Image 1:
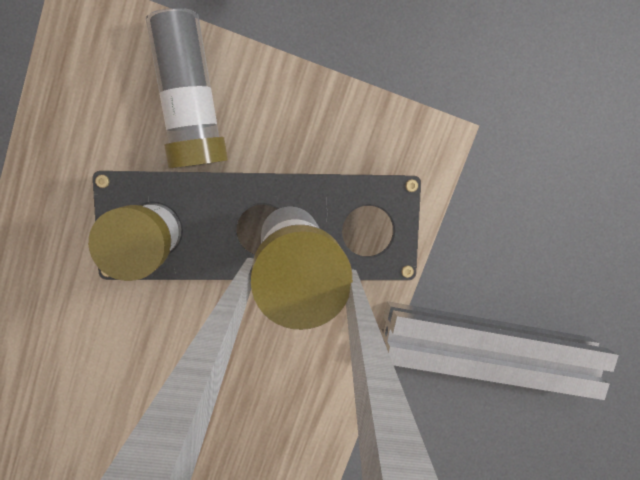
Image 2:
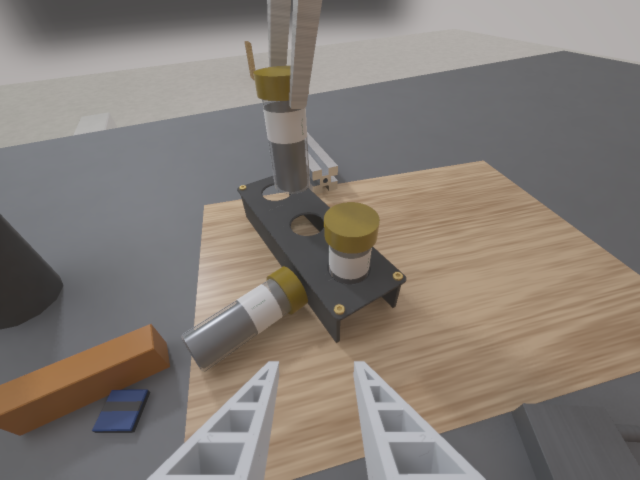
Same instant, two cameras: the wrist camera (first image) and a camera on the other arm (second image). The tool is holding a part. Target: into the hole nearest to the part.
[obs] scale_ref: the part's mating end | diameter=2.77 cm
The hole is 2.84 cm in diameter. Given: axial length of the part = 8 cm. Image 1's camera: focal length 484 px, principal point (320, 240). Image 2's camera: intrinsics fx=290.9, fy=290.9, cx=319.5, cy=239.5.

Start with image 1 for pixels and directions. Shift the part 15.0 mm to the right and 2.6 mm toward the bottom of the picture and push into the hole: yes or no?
No. That move goes the wrong way. Tilt the part's back end 3 degrees to the left, pivoting on its tip. Move the part 15.0 mm to the left and 2.6 mm toward the bottom of the picture. Then slide it straight in.
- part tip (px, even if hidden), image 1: (289, 234)
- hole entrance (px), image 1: (262, 230)
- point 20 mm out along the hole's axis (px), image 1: (260, 236)
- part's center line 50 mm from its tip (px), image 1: (296, 259)
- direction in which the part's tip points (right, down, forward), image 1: [-0.11, -0.20, 0.97]
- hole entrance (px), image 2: (307, 223)
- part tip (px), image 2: (292, 185)
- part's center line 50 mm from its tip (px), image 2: (285, 120)
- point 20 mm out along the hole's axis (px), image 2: (306, 203)
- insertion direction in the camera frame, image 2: [0.03, 0.73, 0.69]
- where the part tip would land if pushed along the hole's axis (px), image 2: (295, 215)
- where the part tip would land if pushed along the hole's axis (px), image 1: (289, 225)

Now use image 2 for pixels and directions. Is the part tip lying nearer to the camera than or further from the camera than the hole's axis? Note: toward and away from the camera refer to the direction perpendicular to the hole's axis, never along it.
further
